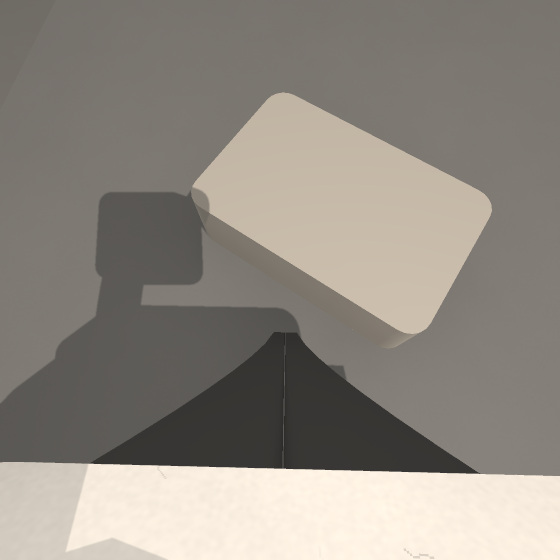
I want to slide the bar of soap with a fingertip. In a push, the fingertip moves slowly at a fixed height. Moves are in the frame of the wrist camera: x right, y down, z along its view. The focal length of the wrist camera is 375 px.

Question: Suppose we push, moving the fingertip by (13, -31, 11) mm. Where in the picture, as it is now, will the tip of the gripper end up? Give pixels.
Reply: (324, 240)

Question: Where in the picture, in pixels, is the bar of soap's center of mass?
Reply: (334, 217)

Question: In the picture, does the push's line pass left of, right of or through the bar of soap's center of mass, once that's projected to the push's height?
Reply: Through it

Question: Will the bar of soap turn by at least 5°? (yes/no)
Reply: no

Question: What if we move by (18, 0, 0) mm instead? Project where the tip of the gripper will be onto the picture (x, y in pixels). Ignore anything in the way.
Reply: (342, 337)
